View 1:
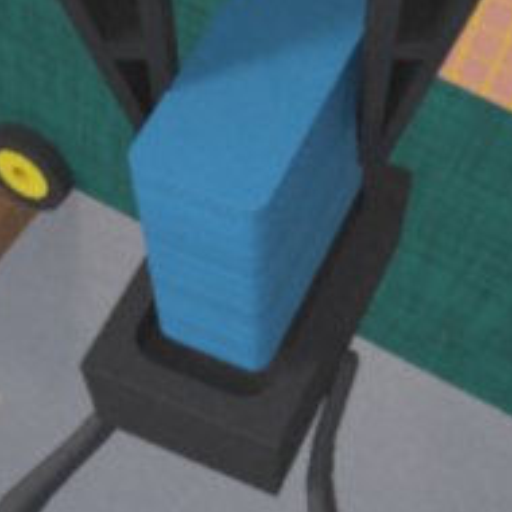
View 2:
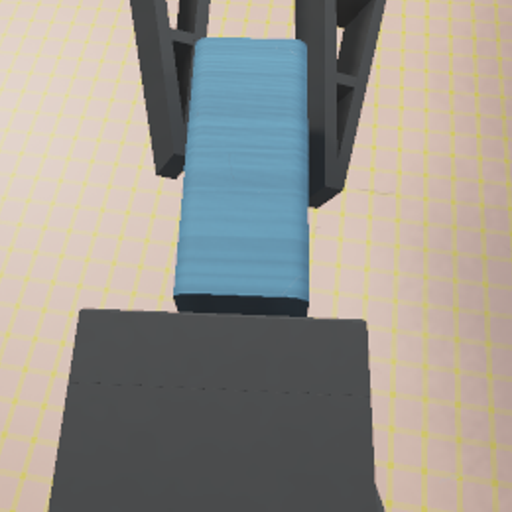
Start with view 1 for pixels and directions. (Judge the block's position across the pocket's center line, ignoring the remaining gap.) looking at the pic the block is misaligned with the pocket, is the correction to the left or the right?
to the left
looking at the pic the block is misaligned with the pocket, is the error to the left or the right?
to the right
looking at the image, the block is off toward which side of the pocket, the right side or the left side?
the right side
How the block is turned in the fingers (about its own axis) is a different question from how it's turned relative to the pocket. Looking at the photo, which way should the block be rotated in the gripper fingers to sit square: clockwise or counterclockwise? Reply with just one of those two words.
counterclockwise
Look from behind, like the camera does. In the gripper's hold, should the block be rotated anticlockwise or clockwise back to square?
It should be rotated anticlockwise by 24.6 degrees.
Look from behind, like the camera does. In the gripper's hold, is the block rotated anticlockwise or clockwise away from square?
It's rotated clockwise by 24.6 degrees.
